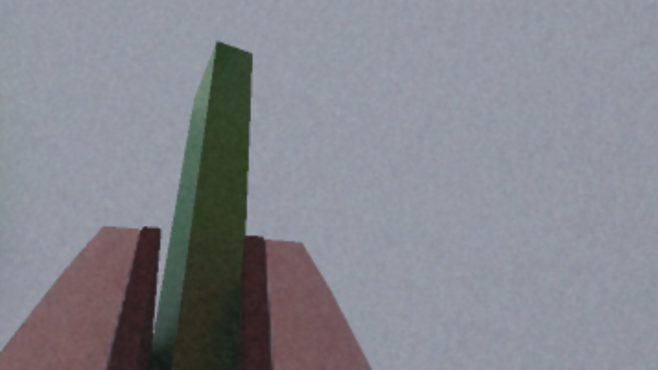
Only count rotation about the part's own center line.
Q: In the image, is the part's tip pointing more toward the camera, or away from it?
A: Away
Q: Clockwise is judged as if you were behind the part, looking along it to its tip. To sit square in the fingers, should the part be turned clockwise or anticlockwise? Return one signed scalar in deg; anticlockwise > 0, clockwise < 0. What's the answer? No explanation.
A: +15.1
